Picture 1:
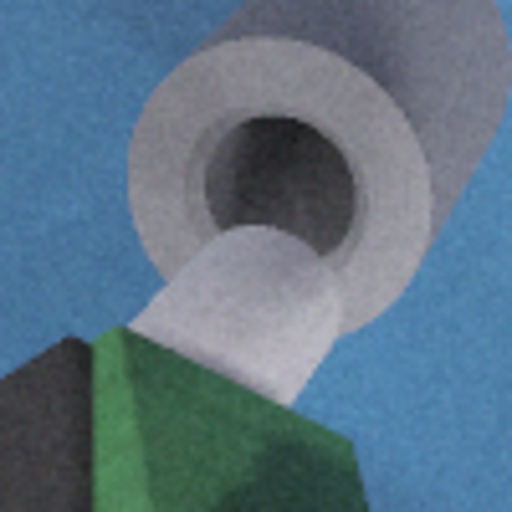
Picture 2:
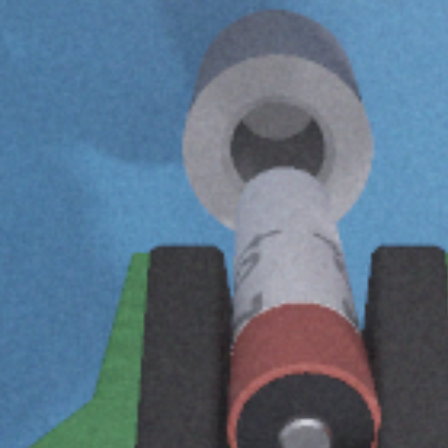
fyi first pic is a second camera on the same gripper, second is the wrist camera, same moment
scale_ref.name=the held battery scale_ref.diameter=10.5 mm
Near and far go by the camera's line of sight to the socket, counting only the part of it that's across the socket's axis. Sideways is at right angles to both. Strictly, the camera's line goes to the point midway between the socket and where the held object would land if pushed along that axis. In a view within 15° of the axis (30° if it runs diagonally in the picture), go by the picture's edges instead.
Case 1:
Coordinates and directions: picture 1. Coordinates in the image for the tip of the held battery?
[264, 301]
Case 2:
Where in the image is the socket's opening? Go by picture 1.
[273, 200]
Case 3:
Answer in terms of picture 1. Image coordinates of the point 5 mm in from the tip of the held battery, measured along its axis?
[237, 334]
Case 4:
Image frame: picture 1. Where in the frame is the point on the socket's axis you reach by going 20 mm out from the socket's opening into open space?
[165, 338]
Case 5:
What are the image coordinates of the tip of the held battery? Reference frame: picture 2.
[284, 214]
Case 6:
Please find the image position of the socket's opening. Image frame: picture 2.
[278, 153]
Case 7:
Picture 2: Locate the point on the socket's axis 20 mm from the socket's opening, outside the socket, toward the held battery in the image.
[280, 221]
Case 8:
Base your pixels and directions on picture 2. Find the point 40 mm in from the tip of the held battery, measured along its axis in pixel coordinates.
[302, 403]
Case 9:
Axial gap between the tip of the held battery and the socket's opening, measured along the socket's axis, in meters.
0.0095 m
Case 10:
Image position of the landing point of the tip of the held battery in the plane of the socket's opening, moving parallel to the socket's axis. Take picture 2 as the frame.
[283, 183]
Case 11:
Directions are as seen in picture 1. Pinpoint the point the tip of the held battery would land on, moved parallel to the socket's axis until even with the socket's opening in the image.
[309, 239]
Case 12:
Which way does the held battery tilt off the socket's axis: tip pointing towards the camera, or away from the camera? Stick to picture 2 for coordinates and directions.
away
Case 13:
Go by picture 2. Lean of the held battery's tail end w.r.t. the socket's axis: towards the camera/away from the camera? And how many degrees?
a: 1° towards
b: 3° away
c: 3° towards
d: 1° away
c
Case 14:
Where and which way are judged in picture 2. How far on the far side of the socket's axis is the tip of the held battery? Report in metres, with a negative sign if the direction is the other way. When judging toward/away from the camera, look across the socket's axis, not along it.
0.0036
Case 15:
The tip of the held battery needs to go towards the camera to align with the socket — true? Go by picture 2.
yes
